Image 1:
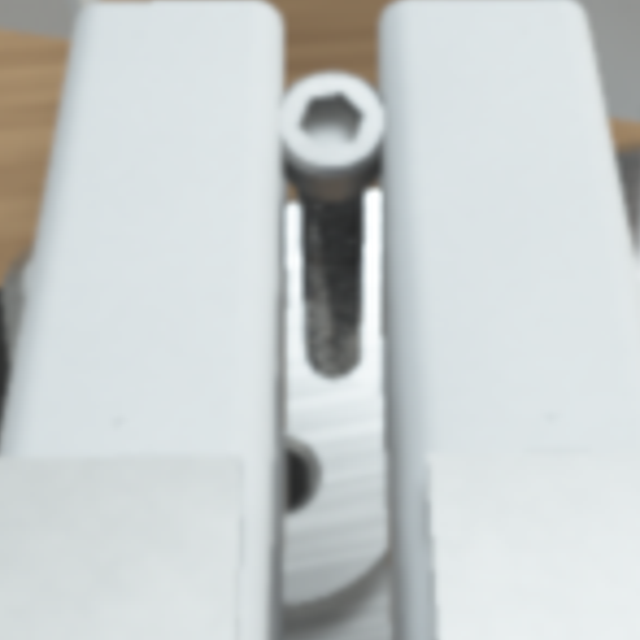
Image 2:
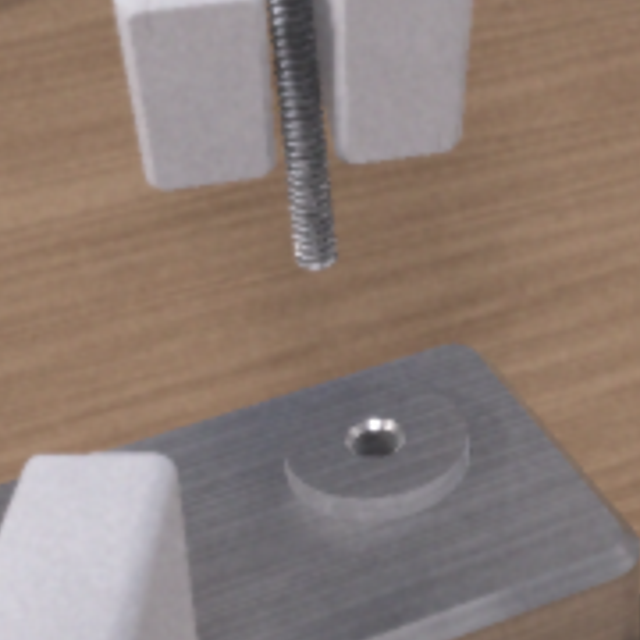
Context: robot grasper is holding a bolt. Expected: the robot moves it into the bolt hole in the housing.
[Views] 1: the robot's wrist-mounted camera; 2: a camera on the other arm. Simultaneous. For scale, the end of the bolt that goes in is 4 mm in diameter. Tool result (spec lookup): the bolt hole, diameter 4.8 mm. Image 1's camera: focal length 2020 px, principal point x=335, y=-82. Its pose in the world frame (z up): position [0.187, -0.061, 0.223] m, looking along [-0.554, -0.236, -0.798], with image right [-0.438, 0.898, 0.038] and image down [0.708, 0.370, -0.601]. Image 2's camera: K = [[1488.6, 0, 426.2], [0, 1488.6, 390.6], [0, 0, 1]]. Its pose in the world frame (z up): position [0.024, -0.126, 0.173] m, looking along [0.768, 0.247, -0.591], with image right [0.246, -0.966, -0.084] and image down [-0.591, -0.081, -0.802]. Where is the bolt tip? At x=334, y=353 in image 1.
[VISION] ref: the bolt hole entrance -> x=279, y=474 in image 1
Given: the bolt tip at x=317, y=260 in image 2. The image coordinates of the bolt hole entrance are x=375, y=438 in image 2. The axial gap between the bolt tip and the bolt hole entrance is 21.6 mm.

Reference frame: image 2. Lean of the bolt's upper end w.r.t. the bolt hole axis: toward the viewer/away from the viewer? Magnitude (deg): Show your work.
Bottom at x=317, y=260
20 mm back along its center line: x=295, y=54
If it were straight, that would be at x=286, y=59
The difference has a component of 4.2 px away from the viewer
At about 4.72 px/mm, that's 4.2 / 4.72 = 0.9 mm
Its upper end leans asin(0.9 / 20) = 3° that way, so its bottom points toward the viewer
Answer: 3 deg away
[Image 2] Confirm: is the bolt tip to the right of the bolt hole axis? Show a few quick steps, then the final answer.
Bottom at x=317, y=260, bolt hole at x=375, y=438
Gap along the axis ≈ 21.6 mm
Pushed straight in, it lands at x=344, y=442
Its miss has a component of 31.5 px to the left
Scale that way ≈ 9.86 px/mm
Offset = 31.5 / 9.86 = 3.2 mm
Answer: no
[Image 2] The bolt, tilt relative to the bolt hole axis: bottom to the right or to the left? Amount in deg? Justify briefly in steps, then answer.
Bottom at x=317, y=260
20 mm back along its center line: x=295, y=54
If it were straight, that would be at x=286, y=59
The difference has a component of 8.9 px to the right
At about 11.74 px/mm, that's 8.9 / 11.74 = 0.8 mm
Its upper end leans asin(0.8 / 20) = 2° that way, so its bottom points to the left
Answer: 2 deg left
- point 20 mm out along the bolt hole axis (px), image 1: x=284, y=357
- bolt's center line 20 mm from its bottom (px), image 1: x=332, y=214
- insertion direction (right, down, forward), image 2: [0.08, 0.80, 0.59]
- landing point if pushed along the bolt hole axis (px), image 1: x=322, y=479
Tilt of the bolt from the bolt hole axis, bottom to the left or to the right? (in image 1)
right
